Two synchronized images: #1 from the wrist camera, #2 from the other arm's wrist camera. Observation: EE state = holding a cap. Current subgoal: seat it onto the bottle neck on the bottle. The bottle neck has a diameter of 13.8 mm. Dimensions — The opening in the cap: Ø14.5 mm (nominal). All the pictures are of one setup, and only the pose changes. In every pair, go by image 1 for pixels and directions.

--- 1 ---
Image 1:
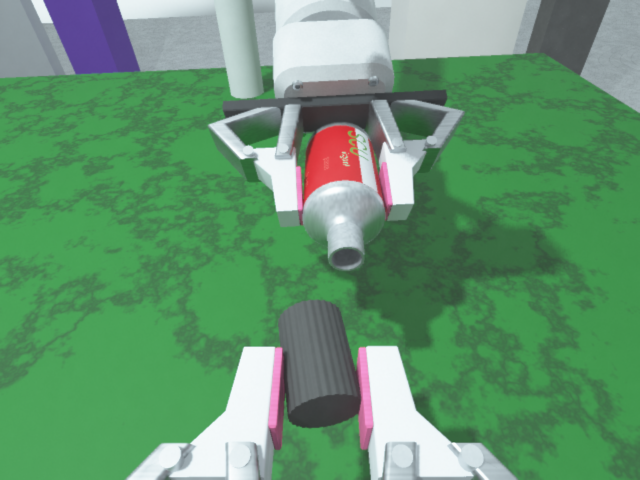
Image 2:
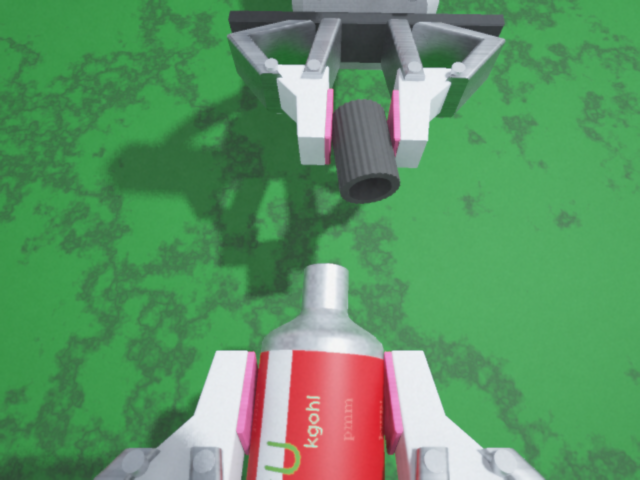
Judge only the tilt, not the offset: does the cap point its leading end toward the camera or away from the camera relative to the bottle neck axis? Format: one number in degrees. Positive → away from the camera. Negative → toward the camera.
0.0
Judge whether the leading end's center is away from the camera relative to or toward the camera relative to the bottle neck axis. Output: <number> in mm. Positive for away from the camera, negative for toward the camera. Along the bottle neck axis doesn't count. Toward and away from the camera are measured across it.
-3
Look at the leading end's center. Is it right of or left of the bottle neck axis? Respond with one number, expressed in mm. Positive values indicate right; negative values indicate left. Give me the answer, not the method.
-13
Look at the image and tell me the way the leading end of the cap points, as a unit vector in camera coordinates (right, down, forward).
[-0.17, -0.68, 0.71]
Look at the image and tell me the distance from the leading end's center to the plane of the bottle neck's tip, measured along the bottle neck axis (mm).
28 mm

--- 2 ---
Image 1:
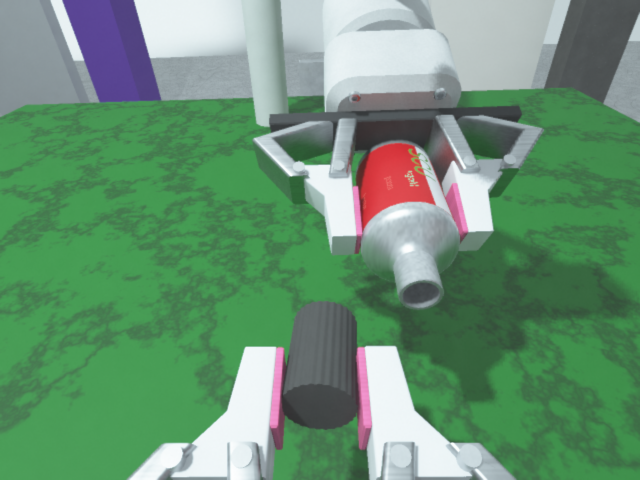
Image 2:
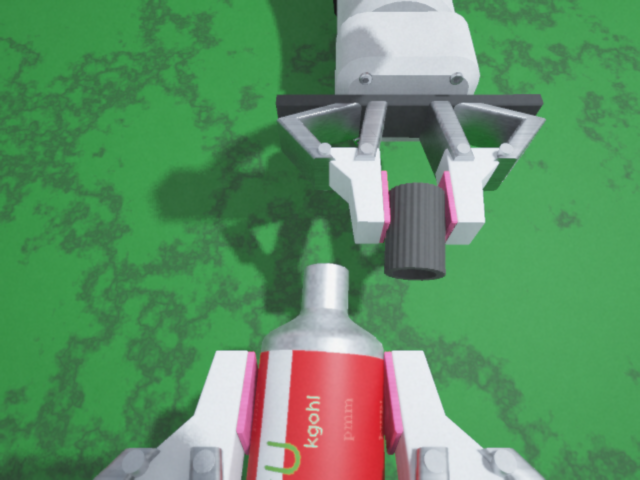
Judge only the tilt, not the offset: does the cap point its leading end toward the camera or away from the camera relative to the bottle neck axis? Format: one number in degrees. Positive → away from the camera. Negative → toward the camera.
+5.4
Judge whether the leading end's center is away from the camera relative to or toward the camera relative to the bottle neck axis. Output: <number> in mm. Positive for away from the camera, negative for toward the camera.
+6
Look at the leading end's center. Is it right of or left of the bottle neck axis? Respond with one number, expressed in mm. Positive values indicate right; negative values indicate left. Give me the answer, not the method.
-30
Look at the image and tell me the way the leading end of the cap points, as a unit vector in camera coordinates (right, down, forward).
[0.07, -0.56, 0.83]
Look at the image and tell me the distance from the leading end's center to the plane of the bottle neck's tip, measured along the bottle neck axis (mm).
3 mm
